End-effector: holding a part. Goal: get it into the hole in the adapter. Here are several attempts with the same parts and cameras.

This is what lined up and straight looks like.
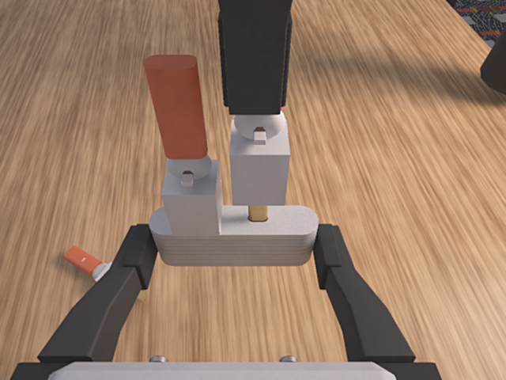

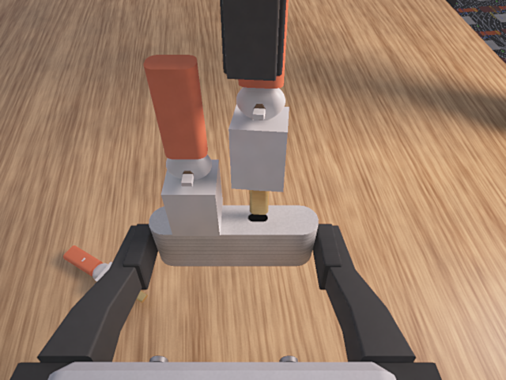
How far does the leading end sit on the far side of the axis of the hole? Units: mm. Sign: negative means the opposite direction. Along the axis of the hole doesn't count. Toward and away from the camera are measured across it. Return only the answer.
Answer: 1

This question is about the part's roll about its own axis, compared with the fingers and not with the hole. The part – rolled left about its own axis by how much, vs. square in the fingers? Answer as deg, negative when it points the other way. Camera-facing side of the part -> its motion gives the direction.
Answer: 0
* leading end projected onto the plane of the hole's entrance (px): (258, 215)
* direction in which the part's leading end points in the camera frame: [0.00, 0.78, 0.62]

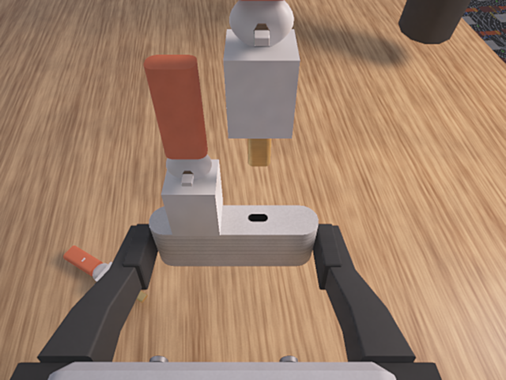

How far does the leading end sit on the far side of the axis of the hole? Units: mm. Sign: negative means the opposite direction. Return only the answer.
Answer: 0

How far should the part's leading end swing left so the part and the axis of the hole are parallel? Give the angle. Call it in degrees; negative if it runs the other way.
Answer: 0
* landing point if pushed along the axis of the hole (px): (258, 217)
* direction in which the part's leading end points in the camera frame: [0.00, 0.68, 0.73]

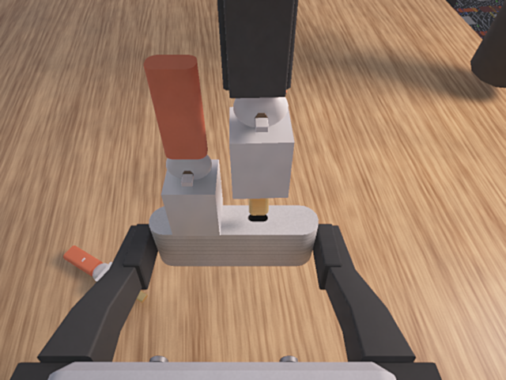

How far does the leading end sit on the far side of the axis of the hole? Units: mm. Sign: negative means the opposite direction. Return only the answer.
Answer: -3

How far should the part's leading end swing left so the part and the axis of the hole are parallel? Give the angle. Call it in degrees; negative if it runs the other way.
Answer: 0

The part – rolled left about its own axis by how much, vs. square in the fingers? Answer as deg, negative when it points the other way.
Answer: 0
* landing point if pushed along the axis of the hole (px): (258, 222)
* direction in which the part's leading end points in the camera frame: [0.00, 0.68, 0.74]

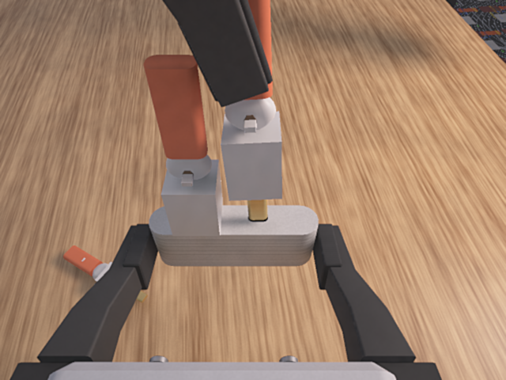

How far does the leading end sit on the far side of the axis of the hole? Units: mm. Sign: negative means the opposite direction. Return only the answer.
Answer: -1

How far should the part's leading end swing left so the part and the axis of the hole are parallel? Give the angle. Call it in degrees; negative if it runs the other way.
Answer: 4

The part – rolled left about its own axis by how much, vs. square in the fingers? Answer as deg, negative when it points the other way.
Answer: 5
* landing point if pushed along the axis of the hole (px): (258, 220)
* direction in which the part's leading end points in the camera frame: [0.06, 0.74, 0.67]

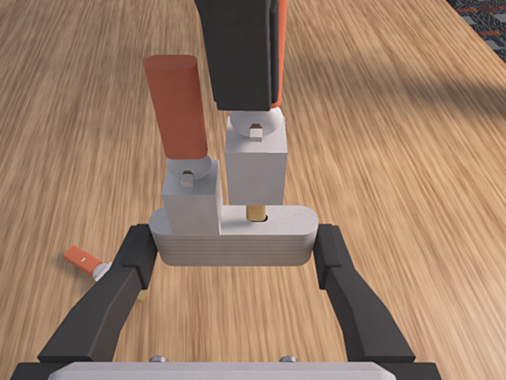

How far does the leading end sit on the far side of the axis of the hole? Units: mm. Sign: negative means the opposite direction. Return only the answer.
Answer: -2

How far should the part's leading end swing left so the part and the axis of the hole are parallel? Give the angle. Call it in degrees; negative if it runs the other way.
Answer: 0

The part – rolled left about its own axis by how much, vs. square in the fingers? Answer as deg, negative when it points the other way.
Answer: -6
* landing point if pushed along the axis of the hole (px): (255, 222)
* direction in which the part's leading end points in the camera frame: [0.00, 0.68, 0.73]

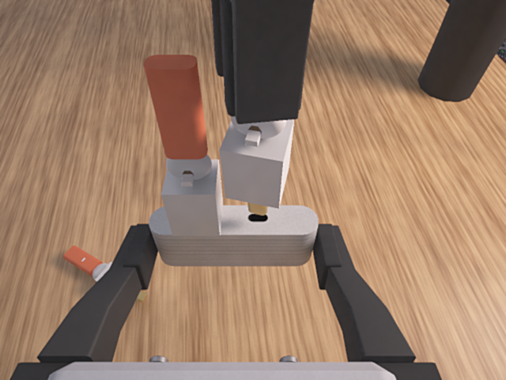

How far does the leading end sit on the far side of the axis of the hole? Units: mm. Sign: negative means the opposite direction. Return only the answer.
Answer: -2

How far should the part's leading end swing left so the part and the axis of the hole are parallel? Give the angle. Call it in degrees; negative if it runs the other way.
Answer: 0

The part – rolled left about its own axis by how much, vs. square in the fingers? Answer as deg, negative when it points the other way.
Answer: 25
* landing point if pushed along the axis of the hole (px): (257, 221)
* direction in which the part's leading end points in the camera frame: [0.01, 0.59, 0.81]
